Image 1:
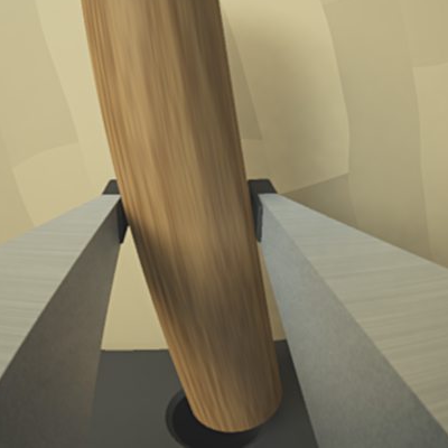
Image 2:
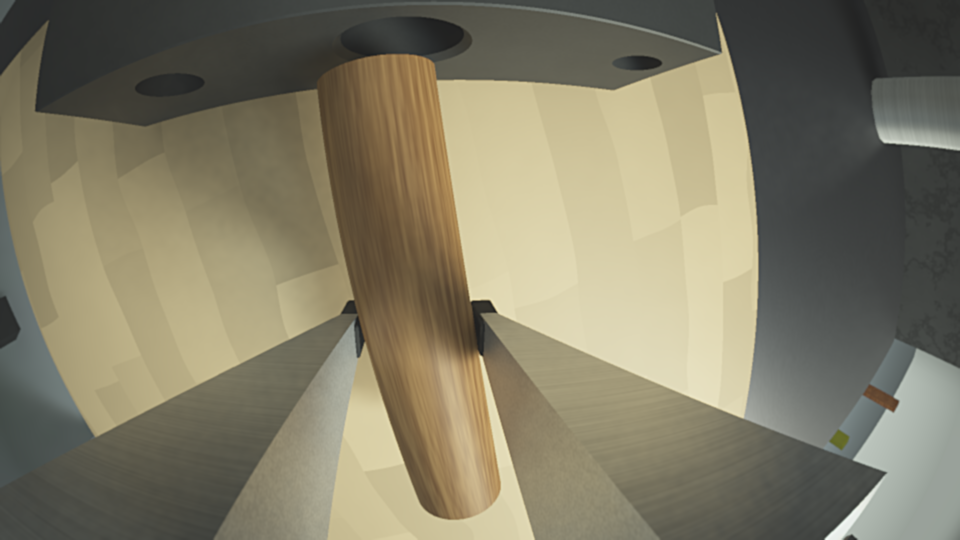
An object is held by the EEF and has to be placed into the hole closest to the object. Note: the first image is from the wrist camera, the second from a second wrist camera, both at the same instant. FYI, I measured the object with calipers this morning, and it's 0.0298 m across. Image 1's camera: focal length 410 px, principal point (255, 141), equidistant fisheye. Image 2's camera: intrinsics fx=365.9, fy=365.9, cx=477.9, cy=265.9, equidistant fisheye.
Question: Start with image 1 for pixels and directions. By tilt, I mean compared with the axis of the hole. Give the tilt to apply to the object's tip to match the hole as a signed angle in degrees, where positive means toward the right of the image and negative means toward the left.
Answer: -6°
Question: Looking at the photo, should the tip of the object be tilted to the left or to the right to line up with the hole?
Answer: To the left.
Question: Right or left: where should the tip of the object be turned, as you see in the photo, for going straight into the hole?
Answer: left
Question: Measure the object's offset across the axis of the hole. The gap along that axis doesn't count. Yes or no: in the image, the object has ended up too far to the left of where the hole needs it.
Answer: No
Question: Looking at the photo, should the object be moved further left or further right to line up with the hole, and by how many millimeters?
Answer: Further left, 6.7 mm
